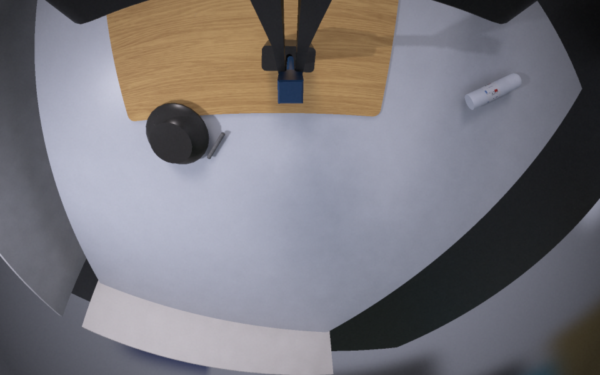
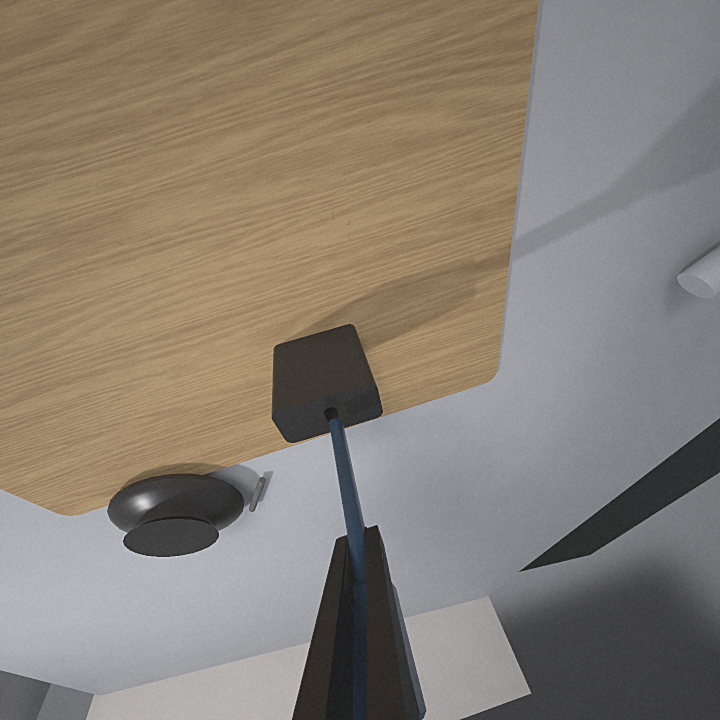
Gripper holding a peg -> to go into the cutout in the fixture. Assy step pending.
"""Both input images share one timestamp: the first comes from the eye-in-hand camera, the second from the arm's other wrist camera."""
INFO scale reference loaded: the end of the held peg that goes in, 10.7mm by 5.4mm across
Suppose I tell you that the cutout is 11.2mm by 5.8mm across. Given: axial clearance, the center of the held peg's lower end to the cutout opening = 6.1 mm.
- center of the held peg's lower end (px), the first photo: [290, 61]
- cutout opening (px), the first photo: [289, 59]
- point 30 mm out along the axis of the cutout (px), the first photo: [289, 67]
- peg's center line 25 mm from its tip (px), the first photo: [290, 67]
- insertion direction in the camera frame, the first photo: [-0.03, -0.66, 0.75]
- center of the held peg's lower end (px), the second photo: [336, 425]
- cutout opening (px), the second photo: [332, 415]
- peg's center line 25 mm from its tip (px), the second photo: [346, 476]
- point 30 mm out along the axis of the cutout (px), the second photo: [342, 474]
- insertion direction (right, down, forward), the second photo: [-0.21, -0.62, 0.76]
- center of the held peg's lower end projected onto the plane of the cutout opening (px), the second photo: [334, 415]
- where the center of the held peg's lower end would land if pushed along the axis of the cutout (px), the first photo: [290, 60]

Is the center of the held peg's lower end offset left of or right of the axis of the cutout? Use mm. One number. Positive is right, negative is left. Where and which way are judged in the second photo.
1

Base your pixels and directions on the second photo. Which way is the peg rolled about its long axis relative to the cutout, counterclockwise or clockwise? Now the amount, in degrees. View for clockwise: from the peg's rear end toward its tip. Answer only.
3° counterclockwise

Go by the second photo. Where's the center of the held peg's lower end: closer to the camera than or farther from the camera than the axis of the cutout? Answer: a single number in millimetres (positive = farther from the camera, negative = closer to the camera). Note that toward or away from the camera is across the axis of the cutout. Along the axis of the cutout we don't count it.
0

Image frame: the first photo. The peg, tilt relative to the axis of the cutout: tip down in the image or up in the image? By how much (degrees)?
0°
